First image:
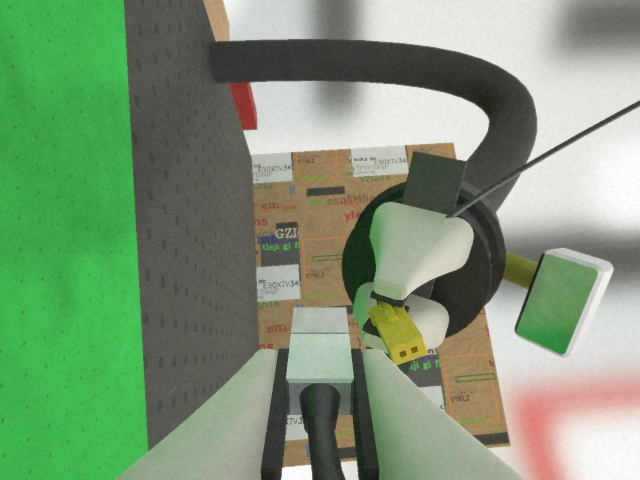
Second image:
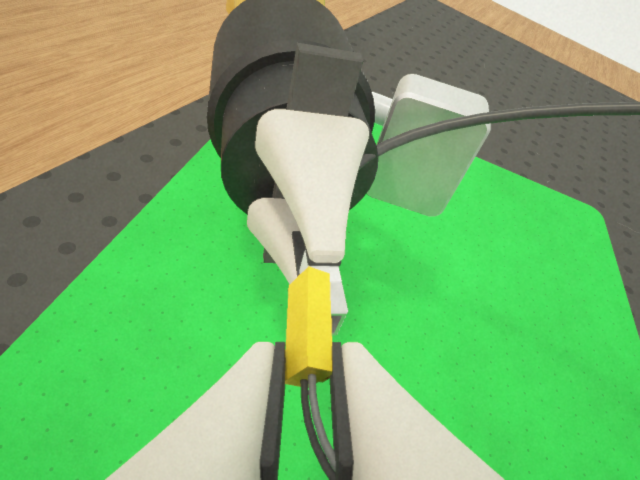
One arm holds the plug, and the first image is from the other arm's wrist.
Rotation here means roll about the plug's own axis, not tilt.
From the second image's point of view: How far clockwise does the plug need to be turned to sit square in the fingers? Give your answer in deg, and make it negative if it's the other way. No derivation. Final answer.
-29
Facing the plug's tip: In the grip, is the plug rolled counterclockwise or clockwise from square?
counterclockwise
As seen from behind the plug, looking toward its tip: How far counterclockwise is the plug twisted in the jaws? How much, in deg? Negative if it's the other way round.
-29
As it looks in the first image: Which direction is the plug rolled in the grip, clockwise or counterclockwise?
counterclockwise
